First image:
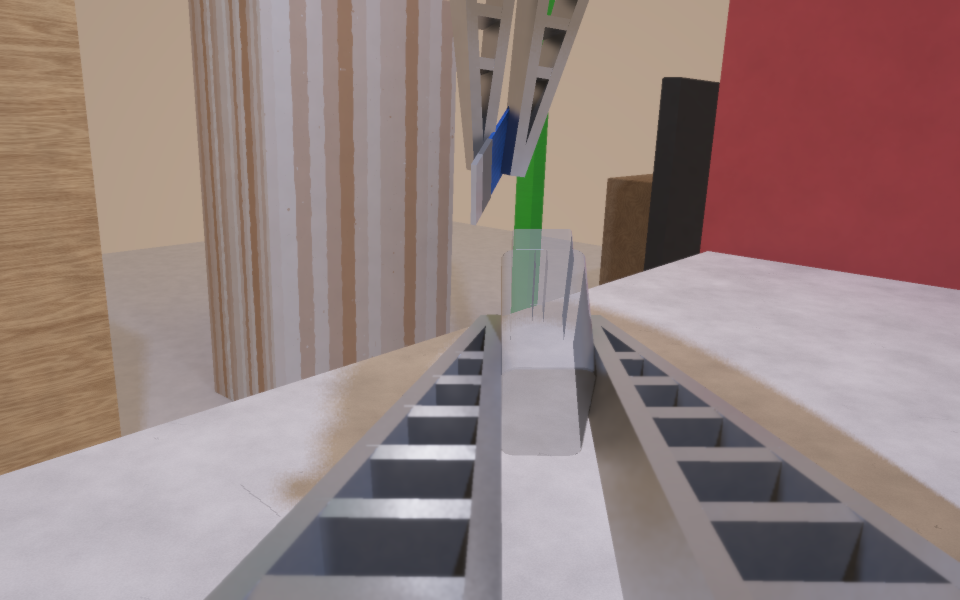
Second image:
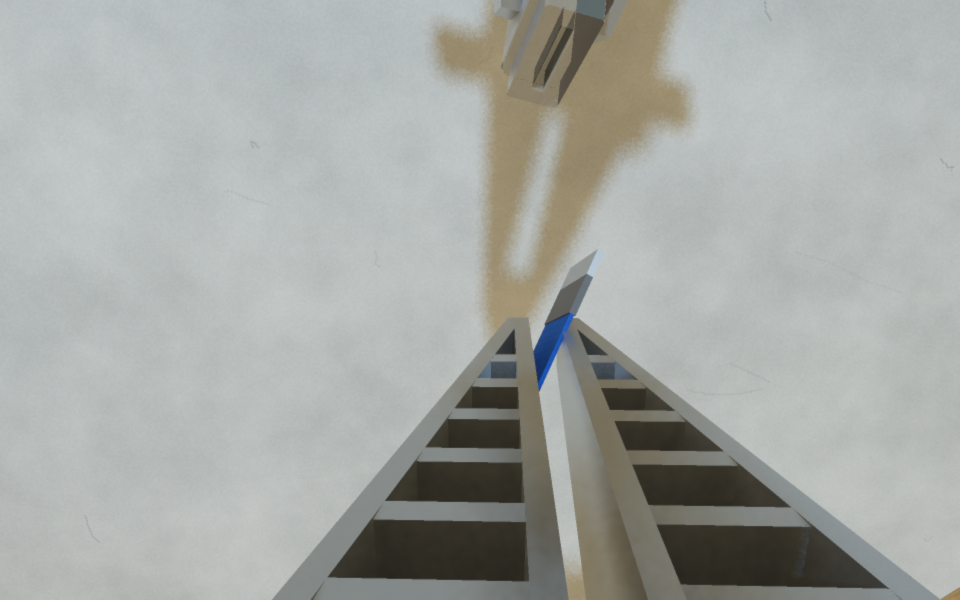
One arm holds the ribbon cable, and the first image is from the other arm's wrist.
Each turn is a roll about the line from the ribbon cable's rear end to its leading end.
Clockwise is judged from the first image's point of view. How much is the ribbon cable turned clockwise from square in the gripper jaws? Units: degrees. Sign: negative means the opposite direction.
-13

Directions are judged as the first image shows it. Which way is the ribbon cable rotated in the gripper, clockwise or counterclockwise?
Counterclockwise

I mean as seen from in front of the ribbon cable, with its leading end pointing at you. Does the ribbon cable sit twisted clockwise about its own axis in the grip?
No
